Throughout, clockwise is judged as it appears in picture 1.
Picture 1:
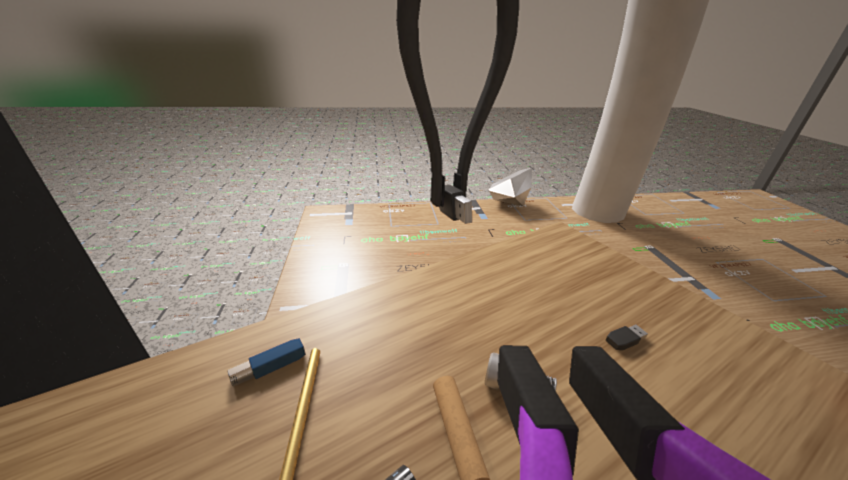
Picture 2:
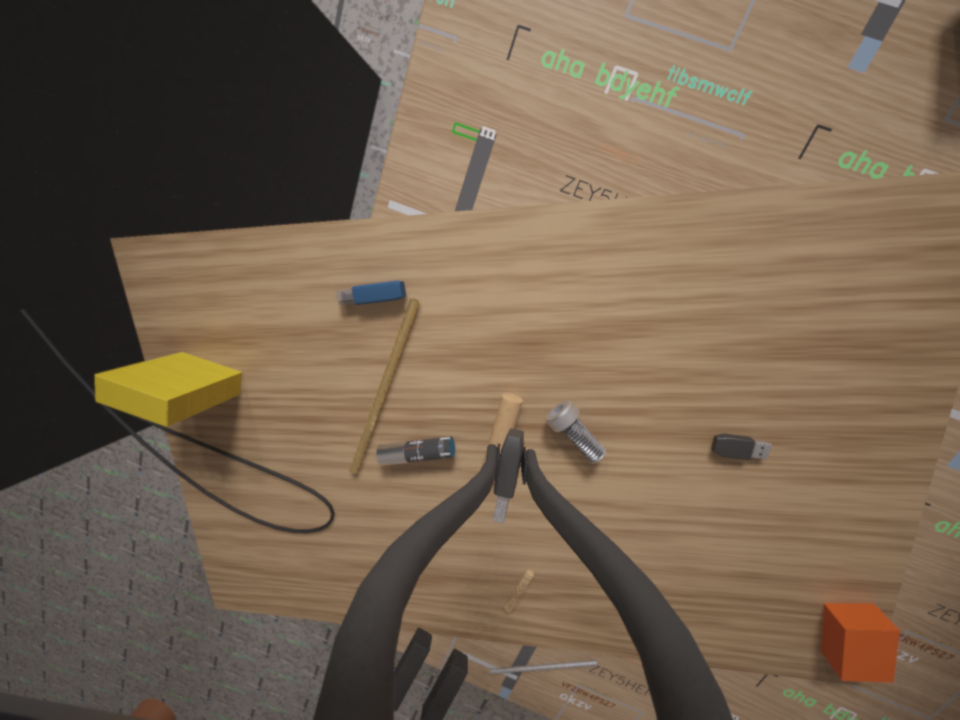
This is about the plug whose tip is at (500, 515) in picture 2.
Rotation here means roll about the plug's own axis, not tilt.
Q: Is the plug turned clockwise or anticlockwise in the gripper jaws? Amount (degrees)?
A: Anticlockwise, 8 degrees
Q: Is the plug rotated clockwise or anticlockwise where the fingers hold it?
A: Anticlockwise
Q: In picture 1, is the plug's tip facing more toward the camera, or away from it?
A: Toward
